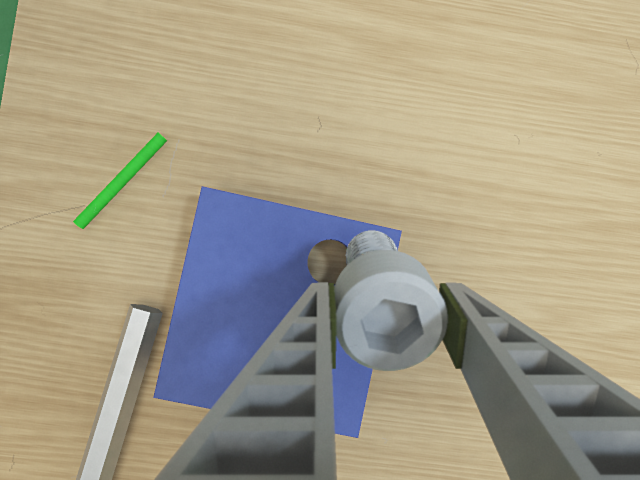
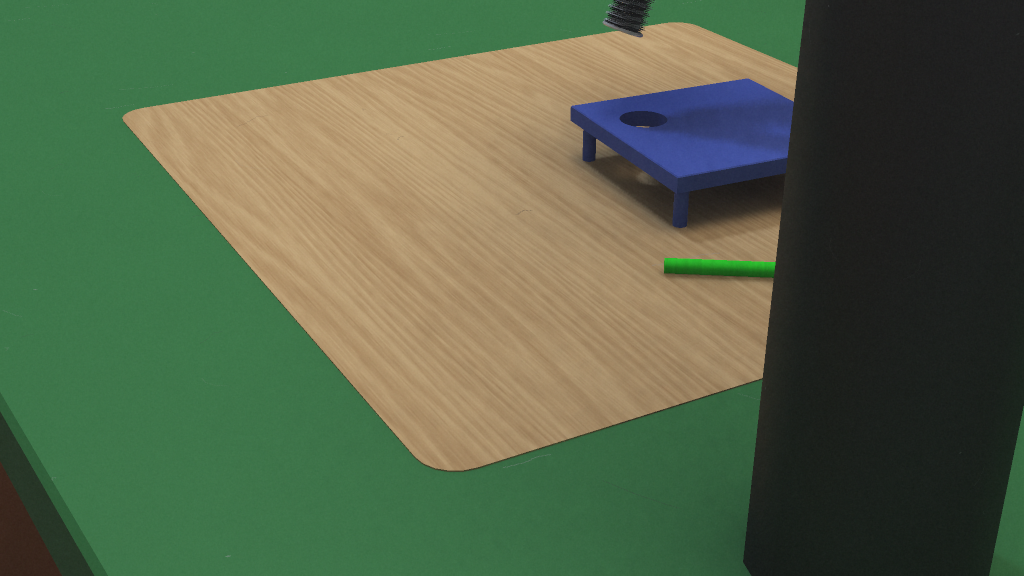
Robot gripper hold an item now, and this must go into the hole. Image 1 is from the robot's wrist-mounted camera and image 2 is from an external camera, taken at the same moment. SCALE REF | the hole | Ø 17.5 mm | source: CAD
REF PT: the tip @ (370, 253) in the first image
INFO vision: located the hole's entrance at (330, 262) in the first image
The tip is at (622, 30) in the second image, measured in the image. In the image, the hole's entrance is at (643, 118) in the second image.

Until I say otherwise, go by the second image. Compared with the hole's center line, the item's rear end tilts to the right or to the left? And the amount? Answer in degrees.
Right, 17.4 degrees
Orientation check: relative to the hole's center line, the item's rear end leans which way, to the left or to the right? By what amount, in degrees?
Right, 17.4 degrees
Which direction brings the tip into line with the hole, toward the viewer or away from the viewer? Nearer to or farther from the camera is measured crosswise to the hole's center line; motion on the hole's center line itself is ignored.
Toward
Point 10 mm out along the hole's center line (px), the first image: (333, 263)
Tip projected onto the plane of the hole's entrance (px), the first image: (356, 253)
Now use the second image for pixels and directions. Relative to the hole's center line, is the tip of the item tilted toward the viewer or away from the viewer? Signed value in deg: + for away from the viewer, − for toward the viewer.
-12.2
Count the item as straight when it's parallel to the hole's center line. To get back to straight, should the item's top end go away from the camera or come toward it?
Toward
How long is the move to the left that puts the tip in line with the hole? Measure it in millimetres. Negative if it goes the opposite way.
-9.2
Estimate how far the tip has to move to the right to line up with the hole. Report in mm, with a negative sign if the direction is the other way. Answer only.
9.2
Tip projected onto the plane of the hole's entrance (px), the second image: (618, 113)
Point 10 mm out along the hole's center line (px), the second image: (644, 92)
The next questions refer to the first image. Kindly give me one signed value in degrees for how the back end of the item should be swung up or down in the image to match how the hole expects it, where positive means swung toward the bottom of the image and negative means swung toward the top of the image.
-20.9°
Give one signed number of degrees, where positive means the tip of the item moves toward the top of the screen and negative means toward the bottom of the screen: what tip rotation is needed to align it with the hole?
-20.9
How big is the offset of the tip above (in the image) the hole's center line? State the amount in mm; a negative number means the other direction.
3.4
